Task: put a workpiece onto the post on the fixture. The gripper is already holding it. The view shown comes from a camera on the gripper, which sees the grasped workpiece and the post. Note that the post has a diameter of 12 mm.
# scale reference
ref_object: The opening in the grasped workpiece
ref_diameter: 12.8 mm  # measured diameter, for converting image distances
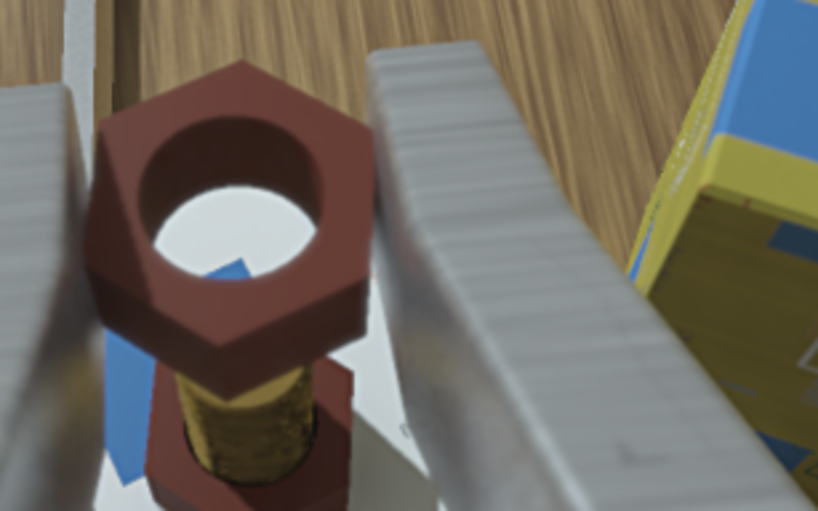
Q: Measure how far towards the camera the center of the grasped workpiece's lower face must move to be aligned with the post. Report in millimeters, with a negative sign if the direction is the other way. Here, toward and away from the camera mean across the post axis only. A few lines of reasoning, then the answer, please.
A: Lower end at [237, 262], post at [242, 344]
Gap along the axis ≈ 16.4 mm
Pushed straight on, it lands at [245, 343]
Its miss has a component of 0.7 px farther from the camera
Scale that way ≈ 11.29 px/mm
Offset = 0.7 / 11.29 = 0.1 mm
Answer: 0.1
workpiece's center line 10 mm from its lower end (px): [230, 196]
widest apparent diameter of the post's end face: 139 px
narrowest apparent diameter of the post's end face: 129 px
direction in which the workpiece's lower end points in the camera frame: [0.05, 0.49, 0.87]
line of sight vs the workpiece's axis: 27 degrees
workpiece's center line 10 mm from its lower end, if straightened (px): [231, 202]
